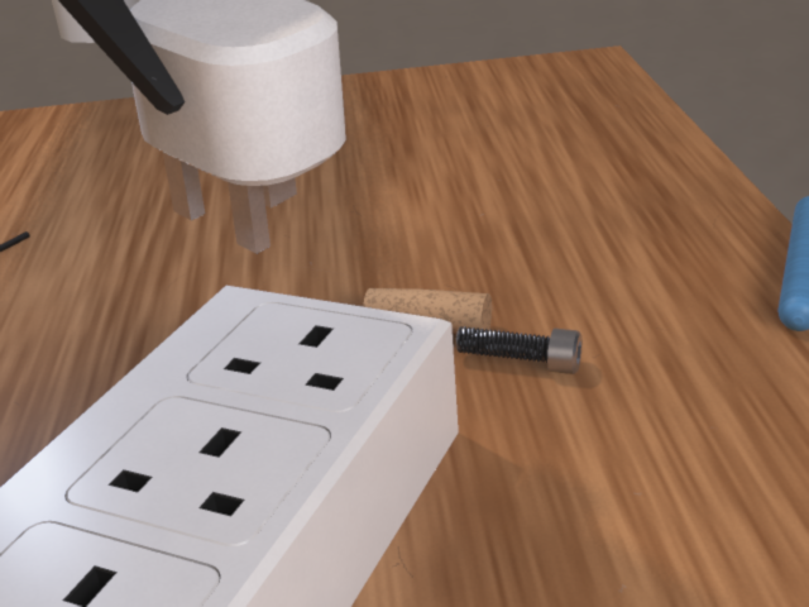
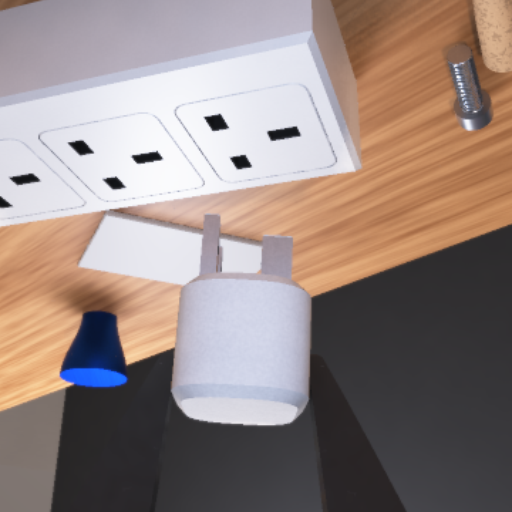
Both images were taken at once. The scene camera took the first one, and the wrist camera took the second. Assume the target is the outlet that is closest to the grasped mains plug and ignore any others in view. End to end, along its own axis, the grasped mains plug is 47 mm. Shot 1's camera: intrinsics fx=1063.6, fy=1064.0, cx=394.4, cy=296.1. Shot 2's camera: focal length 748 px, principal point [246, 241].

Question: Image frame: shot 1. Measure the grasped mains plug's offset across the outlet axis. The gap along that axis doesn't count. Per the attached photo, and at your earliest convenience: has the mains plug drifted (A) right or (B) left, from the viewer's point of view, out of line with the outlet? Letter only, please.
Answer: B
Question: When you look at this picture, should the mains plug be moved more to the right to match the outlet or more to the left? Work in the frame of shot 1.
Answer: right
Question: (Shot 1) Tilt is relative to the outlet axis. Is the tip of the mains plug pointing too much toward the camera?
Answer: No
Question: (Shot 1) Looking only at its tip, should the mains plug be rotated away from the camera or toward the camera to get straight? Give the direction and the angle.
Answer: Toward the camera, 5°
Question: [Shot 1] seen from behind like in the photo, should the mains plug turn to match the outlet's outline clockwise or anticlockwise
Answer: anticlockwise
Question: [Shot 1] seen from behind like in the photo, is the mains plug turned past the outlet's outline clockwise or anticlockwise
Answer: clockwise
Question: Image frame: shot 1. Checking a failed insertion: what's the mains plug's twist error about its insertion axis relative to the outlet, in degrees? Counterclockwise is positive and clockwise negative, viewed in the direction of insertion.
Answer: -19°
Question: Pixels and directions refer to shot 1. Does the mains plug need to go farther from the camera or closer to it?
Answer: Closer to the camera, by 3.7 mm.
